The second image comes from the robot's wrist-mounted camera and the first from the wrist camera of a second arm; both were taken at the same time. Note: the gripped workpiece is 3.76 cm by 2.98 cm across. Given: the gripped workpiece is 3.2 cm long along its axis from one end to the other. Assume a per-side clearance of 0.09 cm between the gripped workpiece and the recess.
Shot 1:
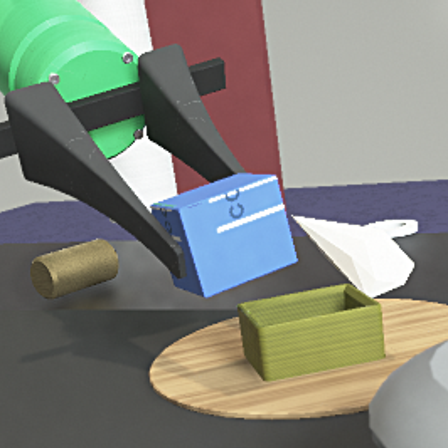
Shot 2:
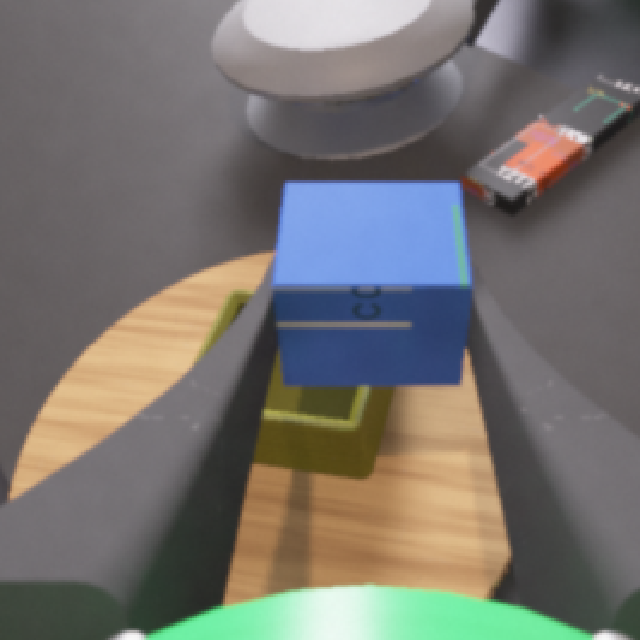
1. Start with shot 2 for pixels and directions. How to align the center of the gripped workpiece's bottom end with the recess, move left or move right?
Left
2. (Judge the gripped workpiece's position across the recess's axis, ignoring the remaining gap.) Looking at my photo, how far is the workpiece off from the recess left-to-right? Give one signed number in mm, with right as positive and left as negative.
+20.6 mm
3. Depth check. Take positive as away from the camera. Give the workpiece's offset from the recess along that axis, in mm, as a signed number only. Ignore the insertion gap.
-14.0
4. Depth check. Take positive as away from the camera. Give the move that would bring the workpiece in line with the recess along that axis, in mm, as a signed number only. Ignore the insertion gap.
+14.0
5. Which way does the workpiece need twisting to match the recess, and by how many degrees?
Clockwise, 14°
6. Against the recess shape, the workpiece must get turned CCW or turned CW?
CW
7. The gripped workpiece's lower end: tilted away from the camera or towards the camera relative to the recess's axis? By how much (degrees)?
3° away
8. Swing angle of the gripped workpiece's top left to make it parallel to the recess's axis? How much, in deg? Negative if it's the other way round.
7
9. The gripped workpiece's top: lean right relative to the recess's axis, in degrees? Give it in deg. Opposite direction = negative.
7
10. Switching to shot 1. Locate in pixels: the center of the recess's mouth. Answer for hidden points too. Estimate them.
(306, 304)
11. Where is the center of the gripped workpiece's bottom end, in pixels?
(235, 275)
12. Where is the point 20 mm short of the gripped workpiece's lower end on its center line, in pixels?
(220, 222)
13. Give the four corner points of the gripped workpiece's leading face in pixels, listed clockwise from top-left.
(176, 287), (260, 254), (295, 262), (206, 298)
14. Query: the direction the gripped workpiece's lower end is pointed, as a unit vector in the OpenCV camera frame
[0.26, 0.89, 0.38]
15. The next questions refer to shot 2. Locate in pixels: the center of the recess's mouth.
(287, 352)
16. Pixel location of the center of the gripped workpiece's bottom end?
(372, 331)
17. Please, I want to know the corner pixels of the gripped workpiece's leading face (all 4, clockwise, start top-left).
(296, 284), (448, 284), (458, 385), (286, 385)
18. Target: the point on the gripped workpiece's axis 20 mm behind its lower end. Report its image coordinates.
(372, 271)
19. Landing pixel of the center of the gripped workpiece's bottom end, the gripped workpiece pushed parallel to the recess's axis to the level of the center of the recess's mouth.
(380, 373)
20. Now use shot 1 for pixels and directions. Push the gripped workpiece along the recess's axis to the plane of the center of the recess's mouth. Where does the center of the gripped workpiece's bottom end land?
(240, 314)
